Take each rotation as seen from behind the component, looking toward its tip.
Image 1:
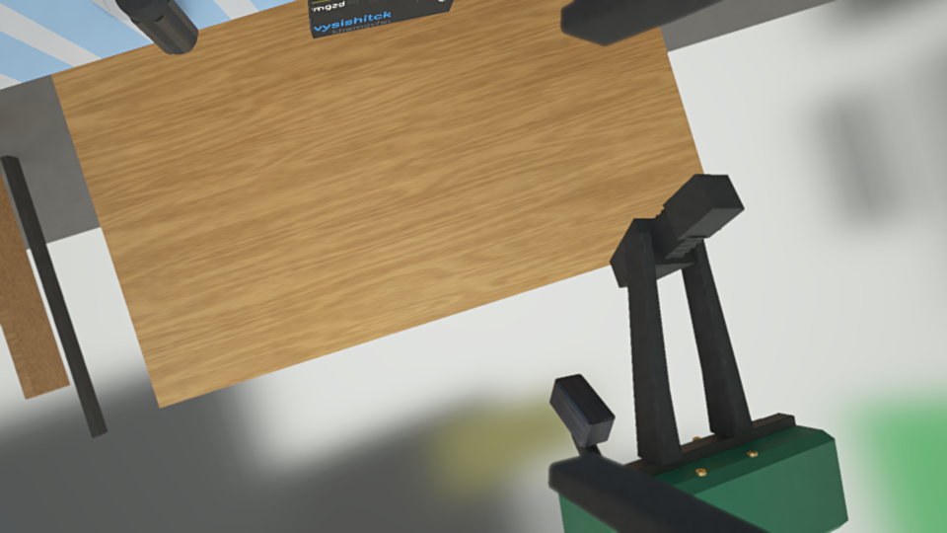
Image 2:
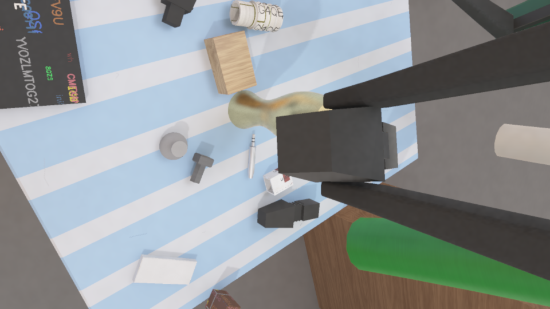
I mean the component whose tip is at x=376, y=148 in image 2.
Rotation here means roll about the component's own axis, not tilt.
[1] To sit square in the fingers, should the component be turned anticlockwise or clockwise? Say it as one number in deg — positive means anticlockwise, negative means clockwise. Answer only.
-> -5
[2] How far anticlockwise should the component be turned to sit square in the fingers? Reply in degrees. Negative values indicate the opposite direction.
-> -5
